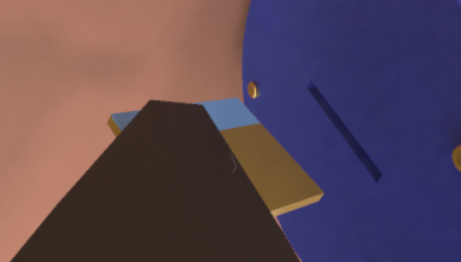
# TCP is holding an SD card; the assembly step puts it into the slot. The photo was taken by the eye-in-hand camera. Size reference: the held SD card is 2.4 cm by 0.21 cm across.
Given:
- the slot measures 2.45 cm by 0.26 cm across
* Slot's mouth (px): (341, 126)
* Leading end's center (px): (275, 145)
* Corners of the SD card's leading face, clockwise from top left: (238, 97), (325, 192), (319, 200), (233, 105)
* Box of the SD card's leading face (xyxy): [233, 97, 325, 200]
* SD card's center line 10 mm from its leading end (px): (240, 153)
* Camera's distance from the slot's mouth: 11.9 cm
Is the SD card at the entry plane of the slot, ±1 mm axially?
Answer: No
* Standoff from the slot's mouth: 14 mm
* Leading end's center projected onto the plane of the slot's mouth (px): (339, 135)
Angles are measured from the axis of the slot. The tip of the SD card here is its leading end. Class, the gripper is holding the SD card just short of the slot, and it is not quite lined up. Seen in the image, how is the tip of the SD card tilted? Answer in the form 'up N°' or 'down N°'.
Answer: up 2°
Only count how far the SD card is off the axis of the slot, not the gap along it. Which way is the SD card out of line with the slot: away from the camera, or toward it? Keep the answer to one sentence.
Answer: It is out of line away from the camera.
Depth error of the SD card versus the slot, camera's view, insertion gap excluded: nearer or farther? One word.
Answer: farther
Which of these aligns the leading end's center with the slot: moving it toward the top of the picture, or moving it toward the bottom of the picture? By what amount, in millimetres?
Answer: Up, 2 mm
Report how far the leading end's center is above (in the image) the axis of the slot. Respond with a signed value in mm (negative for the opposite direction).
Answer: -2
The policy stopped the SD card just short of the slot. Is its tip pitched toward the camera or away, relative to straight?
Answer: Its tip is pitched away from the camera.
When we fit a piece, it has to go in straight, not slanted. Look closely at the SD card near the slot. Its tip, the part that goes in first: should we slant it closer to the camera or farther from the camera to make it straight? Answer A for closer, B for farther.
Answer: A
